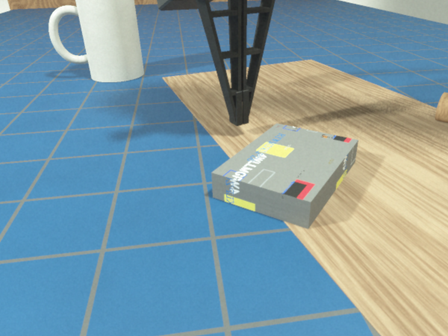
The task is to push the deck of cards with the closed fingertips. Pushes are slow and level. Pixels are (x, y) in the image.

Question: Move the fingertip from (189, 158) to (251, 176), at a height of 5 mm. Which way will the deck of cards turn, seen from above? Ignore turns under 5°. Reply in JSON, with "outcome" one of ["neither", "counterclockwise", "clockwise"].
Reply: {"outcome": "counterclockwise"}
